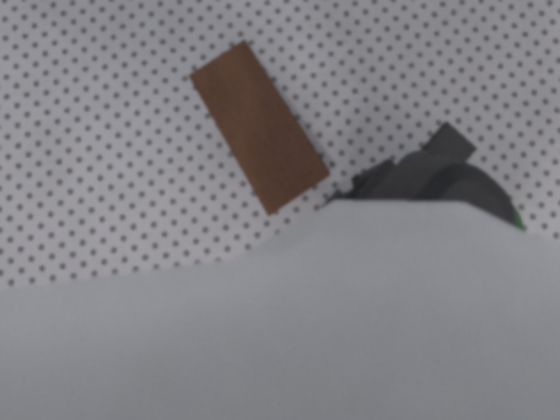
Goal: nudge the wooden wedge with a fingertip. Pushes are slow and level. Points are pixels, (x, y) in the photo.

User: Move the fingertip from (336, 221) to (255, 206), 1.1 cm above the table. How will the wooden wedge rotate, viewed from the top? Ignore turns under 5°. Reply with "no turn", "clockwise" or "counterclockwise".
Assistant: clockwise
